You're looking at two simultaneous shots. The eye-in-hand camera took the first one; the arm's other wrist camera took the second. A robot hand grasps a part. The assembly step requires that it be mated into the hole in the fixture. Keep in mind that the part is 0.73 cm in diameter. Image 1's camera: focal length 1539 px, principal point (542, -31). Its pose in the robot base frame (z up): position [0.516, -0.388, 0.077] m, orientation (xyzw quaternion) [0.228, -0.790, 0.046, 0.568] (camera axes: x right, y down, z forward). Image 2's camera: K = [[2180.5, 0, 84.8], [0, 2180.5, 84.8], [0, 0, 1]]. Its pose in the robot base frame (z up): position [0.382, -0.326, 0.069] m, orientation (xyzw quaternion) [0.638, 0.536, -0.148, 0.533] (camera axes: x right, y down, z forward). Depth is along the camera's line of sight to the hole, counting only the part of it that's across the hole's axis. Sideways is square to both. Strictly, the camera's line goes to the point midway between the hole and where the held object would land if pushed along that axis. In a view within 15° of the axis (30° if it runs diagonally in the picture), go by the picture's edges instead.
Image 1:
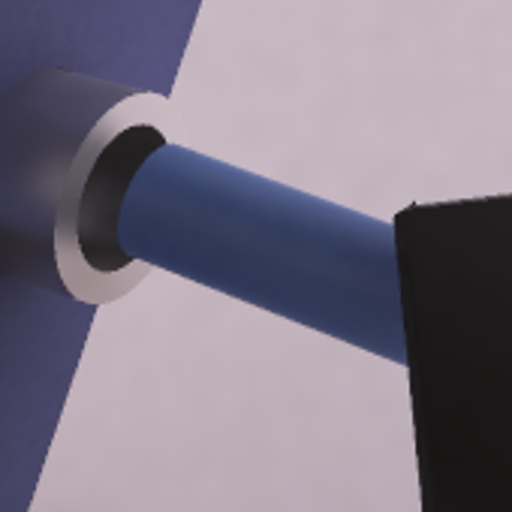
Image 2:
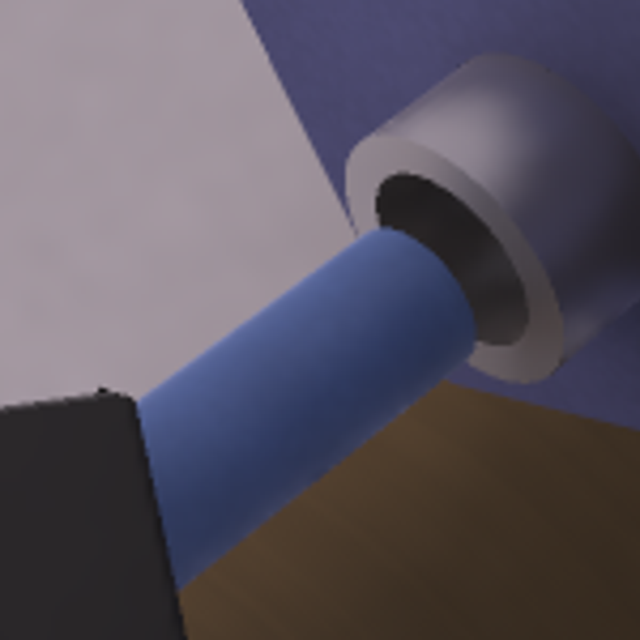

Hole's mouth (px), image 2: (450, 260)
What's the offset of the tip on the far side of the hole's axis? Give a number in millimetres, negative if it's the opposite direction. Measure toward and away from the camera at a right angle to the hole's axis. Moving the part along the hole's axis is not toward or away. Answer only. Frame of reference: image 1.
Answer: -0.5
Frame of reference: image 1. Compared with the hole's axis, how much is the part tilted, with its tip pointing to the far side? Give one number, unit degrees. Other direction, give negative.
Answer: -3
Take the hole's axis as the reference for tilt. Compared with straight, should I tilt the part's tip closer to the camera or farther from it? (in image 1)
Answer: Farther from the camera.
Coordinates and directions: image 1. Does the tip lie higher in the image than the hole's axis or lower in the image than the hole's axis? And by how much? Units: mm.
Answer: Higher, 0.3 mm
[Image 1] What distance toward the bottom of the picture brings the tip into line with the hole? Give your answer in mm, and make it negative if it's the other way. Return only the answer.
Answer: 0.3
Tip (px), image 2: (414, 297)
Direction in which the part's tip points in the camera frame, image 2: [0.75, -0.47, 0.47]
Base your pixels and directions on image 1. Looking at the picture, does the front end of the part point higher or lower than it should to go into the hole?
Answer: higher
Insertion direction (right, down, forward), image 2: [0.76, -0.52, 0.39]
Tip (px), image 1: (154, 200)
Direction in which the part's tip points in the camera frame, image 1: [-0.91, -0.27, 0.31]
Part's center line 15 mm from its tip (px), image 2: (173, 481)
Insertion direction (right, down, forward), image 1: [-0.92, -0.19, 0.35]
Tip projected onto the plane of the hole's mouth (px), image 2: (450, 269)
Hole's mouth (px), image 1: (126, 197)
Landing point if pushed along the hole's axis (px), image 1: (123, 191)
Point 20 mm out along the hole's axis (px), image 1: (410, 279)
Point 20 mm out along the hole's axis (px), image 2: (119, 524)
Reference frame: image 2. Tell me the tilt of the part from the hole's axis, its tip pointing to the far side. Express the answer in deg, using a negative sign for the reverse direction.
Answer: 6
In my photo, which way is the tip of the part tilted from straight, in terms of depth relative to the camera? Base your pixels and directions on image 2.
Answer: Away from the camera
